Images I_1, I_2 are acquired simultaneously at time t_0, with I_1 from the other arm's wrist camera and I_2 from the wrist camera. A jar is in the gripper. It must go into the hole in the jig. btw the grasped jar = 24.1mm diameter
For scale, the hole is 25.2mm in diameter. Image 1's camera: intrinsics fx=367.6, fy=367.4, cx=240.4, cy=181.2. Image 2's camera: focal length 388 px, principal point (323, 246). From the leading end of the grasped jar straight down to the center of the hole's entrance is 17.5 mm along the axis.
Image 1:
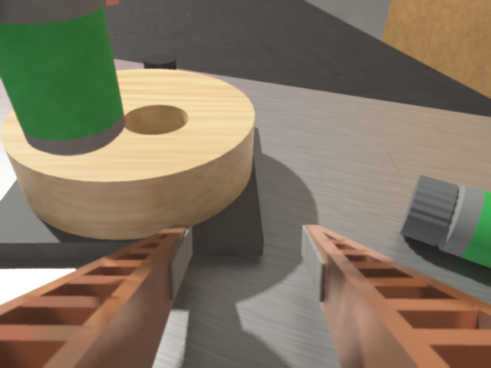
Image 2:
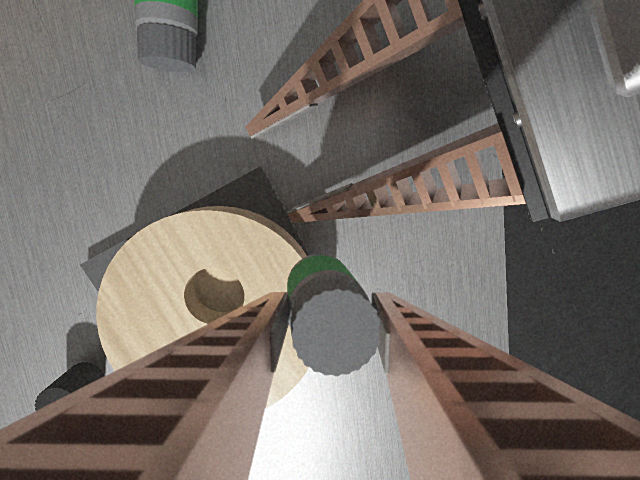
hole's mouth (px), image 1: (155, 118)
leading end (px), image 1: (79, 133)
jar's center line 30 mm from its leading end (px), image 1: (43, 10)
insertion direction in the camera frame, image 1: [-0.03, 0.80, 0.60]
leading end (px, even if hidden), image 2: (318, 283)
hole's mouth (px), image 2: (214, 296)
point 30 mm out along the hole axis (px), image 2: (195, 322)
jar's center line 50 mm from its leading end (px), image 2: (336, 332)
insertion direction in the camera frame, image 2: [-0.05, -0.18, 0.98]
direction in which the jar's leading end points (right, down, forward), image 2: [-0.10, -0.15, 0.98]
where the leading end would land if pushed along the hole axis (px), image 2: (317, 272)
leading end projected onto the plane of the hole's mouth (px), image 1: (93, 186)

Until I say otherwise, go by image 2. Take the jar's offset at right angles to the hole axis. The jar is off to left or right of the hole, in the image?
Right

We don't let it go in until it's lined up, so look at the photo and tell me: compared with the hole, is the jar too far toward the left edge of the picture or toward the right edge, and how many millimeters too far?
Toward the right edge, 37.6 mm

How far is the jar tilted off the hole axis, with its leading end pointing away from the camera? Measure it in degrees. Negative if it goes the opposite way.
+2

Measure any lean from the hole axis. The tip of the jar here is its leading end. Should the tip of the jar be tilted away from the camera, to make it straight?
No

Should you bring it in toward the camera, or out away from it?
Out away from it

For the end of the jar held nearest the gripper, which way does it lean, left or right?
right

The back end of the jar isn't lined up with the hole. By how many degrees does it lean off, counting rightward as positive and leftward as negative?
+2°

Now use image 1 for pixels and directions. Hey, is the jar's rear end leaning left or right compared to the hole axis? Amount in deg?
left, 1°
